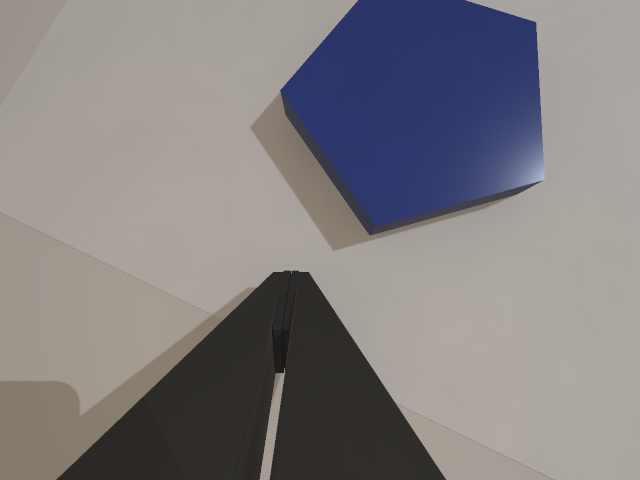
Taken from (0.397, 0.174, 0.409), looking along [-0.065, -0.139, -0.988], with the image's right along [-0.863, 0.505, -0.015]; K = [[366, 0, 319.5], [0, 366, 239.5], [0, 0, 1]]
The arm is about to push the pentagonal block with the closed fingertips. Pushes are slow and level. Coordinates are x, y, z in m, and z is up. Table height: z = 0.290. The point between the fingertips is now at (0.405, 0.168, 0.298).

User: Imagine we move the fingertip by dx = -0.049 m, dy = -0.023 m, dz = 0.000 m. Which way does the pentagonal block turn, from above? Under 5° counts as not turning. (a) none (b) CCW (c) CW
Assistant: a

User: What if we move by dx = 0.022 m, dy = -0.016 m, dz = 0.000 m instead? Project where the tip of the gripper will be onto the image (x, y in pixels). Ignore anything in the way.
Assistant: (204, 280)

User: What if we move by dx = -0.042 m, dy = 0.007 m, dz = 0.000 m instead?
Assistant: (423, 239)
